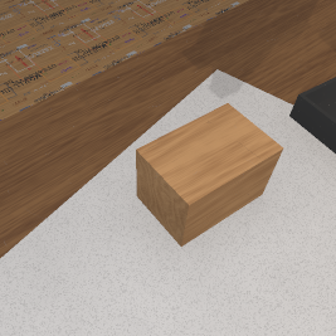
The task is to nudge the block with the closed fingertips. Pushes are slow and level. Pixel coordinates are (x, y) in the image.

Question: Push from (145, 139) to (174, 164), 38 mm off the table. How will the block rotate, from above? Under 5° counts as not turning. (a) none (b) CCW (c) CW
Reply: b
